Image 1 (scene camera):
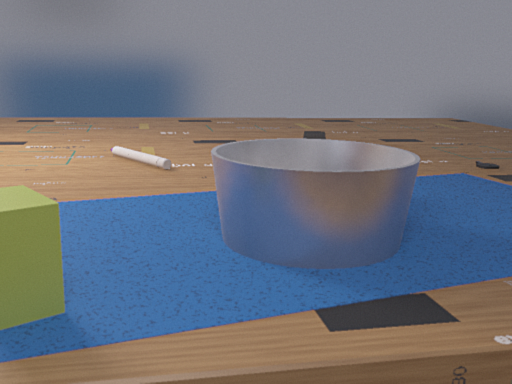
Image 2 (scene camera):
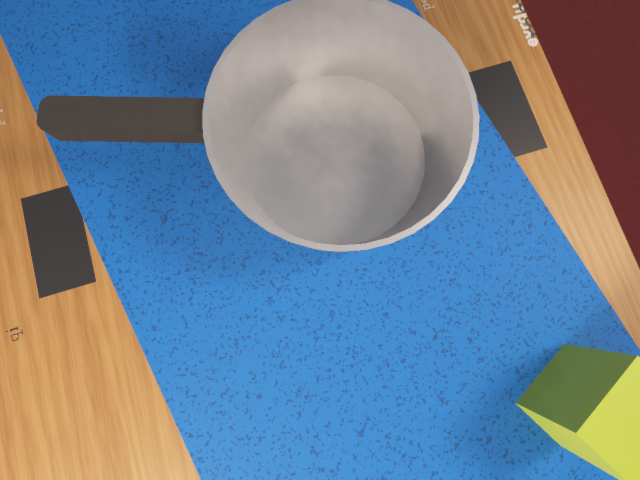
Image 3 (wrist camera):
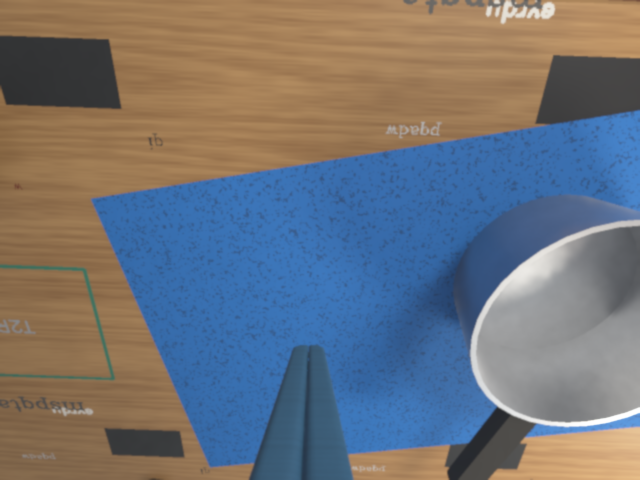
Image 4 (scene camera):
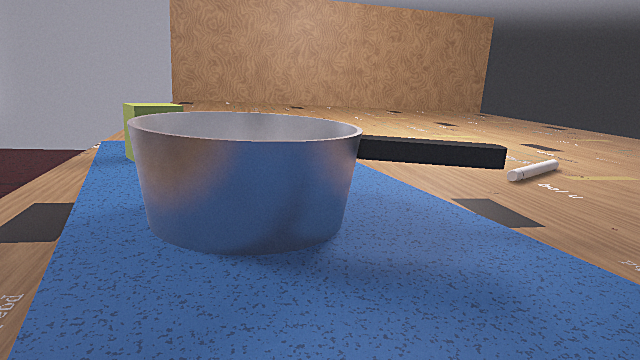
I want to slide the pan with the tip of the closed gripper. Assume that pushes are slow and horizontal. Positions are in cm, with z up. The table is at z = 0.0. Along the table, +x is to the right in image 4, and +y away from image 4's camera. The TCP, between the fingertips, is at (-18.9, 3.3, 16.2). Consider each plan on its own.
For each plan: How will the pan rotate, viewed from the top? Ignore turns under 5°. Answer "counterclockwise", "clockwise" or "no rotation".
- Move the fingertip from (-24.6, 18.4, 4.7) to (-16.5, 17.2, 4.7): counterclockwise
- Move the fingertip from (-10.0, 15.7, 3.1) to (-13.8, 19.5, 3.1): no rotation
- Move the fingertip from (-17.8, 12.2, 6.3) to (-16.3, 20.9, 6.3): no rotation
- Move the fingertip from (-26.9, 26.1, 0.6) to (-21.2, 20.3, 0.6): counterclockwise
